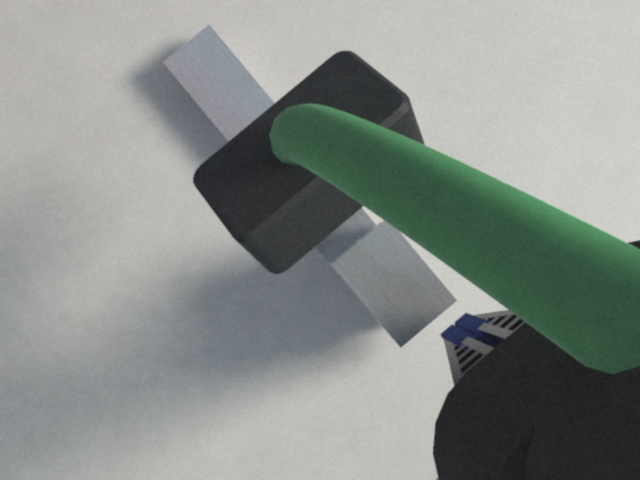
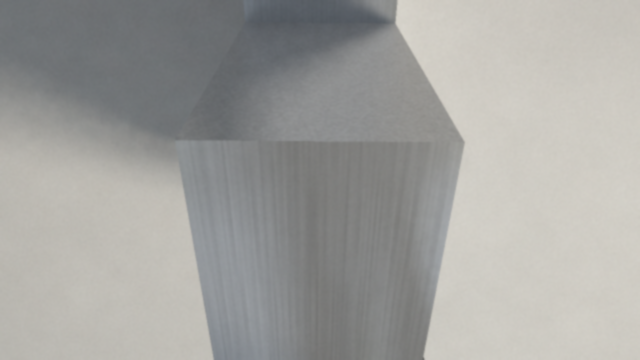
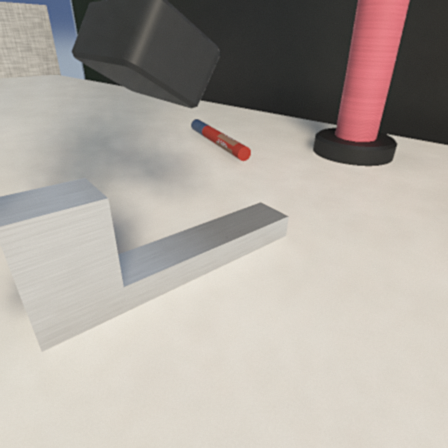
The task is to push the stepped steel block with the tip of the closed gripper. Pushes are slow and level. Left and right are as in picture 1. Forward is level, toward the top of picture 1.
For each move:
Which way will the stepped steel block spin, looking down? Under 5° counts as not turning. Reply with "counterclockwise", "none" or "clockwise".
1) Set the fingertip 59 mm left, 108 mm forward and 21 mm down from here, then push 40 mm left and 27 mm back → counterclockwise
